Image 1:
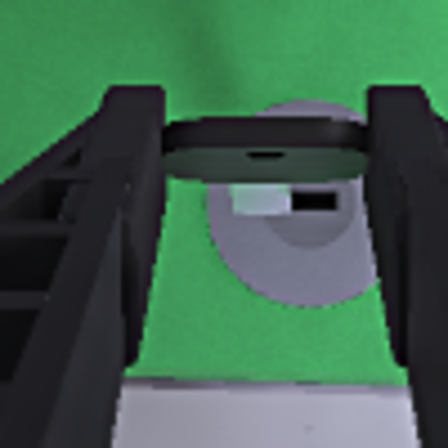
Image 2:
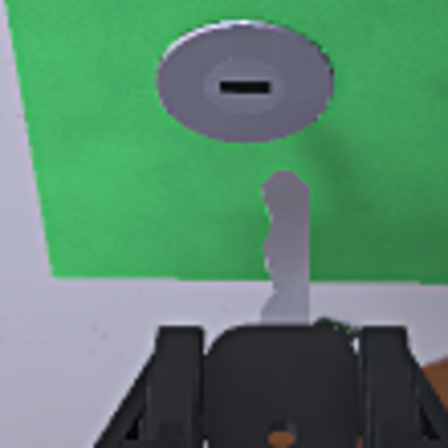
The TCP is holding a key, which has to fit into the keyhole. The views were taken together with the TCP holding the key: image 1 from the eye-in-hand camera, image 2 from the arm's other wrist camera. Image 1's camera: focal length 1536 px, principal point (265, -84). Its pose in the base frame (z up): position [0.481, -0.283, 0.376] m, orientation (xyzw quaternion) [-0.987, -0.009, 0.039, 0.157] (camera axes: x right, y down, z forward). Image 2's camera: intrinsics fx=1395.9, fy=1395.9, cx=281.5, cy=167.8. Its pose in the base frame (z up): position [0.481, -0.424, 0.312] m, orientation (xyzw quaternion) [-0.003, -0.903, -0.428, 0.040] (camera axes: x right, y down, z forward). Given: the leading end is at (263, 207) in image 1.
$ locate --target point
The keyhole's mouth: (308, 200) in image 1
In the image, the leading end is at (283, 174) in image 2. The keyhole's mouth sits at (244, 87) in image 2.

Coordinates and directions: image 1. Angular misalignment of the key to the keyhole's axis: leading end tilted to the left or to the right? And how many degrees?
0°
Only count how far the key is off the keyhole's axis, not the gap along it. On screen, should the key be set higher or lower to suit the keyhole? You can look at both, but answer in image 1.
higher
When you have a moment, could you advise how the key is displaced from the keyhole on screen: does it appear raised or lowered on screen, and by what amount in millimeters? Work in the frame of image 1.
Lowered, 3.7 mm
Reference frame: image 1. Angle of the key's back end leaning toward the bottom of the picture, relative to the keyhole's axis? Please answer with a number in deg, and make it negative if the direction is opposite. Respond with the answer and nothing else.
-1
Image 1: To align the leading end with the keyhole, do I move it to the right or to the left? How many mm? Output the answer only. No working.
Right, 6.5 mm
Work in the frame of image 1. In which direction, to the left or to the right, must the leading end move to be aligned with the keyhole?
Right
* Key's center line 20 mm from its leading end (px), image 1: (264, 181)
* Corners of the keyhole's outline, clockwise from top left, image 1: (279, 189), (338, 191), (338, 211), (279, 209)
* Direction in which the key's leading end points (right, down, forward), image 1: [-0.01, 0.33, 0.94]
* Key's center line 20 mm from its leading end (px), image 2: (282, 283)
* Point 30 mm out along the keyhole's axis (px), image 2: (241, 232)
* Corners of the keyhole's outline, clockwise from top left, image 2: (219, 80), (270, 81), (269, 93), (219, 92)
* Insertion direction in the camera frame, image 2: [0.00, -0.77, 0.63]
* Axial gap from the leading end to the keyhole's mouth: 21.8 mm
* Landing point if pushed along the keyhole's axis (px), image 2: (283, 71)
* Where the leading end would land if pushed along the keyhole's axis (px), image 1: (263, 227)
